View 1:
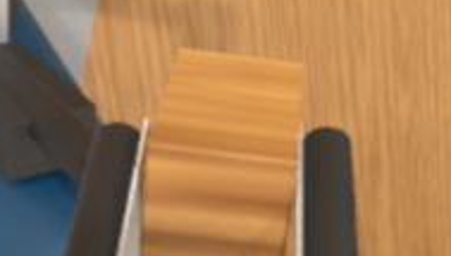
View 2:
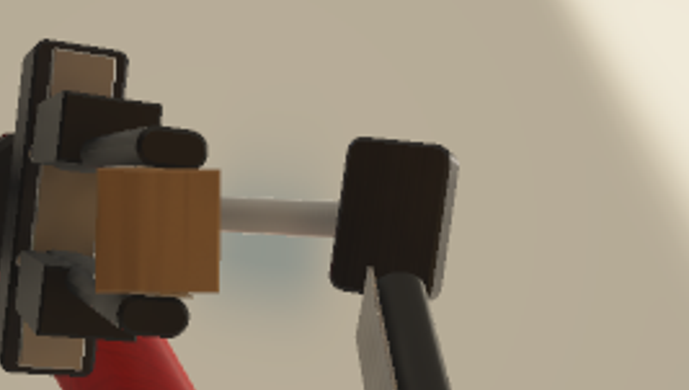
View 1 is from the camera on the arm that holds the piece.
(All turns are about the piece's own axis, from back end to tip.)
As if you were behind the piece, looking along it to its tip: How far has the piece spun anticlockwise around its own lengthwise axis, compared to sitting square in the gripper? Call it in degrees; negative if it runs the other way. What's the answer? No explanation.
-6
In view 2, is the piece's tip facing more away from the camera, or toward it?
Toward
